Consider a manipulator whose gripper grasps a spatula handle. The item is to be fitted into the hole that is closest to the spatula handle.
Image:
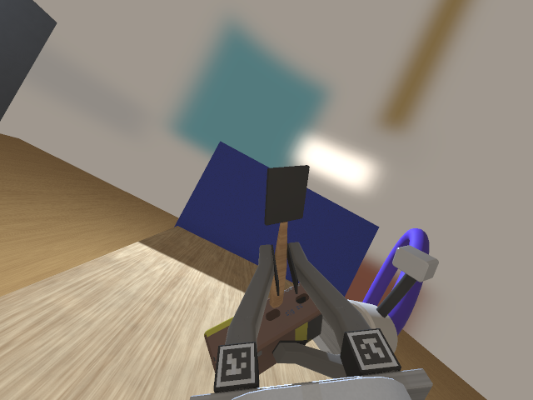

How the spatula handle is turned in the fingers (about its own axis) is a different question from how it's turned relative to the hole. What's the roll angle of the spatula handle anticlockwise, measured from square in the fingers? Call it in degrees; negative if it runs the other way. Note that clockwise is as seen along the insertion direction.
21
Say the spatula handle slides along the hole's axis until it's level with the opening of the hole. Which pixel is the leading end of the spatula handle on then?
[276, 314]
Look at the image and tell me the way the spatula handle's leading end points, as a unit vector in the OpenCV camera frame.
[-0.05, 0.91, 0.40]
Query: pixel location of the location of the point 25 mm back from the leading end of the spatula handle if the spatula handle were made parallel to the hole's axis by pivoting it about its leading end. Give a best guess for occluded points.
[274, 285]
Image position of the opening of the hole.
[272, 314]
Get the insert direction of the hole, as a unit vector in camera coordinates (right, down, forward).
[0.05, 0.88, 0.47]
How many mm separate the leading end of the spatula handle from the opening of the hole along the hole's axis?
12 mm
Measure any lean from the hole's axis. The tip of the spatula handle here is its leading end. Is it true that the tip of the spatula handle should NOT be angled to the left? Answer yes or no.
yes
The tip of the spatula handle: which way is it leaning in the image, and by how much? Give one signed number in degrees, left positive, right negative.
6°
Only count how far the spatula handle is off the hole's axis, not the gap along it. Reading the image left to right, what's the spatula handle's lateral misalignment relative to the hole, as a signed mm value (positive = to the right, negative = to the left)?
+3 mm
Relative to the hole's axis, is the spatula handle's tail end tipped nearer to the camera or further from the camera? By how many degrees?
further, 4°
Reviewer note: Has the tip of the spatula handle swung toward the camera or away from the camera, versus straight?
The tip has swung 4° toward the camera.
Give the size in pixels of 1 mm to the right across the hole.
1.1
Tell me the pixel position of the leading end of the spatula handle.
[275, 305]
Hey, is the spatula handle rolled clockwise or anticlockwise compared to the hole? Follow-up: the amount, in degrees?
clockwise, 3°
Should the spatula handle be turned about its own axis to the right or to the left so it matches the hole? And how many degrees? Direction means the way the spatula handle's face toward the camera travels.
right, 3°
